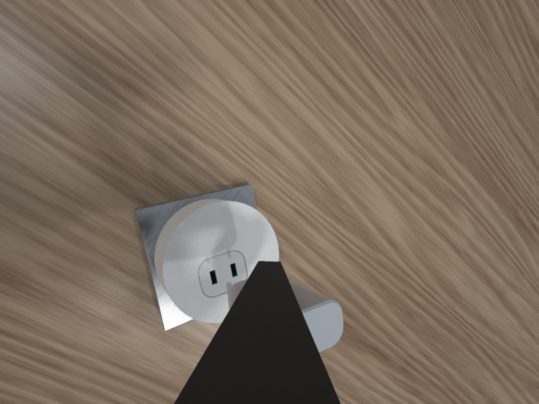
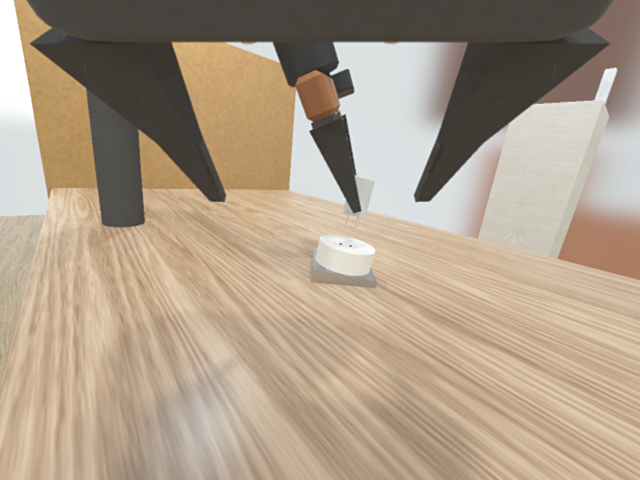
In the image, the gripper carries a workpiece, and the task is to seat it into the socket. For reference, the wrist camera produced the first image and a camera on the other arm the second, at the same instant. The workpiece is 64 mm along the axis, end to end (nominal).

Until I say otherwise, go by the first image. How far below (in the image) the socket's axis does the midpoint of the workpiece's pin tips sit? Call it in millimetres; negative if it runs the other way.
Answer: 0.8

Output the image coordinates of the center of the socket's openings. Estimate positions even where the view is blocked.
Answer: x=223, y=273

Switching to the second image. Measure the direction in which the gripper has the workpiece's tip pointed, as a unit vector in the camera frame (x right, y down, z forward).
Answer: [-0.22, 0.95, 0.24]

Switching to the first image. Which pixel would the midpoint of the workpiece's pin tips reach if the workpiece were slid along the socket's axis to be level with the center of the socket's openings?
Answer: x=225, y=274

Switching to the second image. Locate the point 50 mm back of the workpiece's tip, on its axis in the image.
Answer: x=360, y=189

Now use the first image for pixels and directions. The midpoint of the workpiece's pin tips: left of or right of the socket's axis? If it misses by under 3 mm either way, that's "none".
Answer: none

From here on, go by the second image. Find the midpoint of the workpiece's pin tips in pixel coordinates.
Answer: x=349, y=229

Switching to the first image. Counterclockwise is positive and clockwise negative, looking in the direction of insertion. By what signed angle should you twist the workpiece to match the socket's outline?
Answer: +6°

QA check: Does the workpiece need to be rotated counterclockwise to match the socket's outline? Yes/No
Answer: Yes

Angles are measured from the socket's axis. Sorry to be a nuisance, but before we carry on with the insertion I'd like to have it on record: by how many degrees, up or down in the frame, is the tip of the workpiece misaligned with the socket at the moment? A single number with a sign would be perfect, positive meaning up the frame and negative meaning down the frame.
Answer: -2°

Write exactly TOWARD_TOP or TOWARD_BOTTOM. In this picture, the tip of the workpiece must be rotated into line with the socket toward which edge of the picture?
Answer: TOWARD_TOP

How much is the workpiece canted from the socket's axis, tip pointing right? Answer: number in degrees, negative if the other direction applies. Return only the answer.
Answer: 0

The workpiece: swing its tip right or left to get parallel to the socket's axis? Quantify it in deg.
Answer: 0°

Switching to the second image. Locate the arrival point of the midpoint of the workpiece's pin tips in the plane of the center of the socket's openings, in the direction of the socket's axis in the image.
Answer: x=346, y=245

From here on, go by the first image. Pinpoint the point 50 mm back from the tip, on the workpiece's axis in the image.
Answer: x=292, y=317

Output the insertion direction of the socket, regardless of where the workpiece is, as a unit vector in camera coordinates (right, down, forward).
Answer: [-0.49, -0.06, 0.87]

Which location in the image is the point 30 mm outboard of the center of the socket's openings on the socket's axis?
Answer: x=245, y=289

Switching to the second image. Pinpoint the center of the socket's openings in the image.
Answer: x=345, y=244

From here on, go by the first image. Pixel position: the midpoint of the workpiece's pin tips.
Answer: x=239, y=284
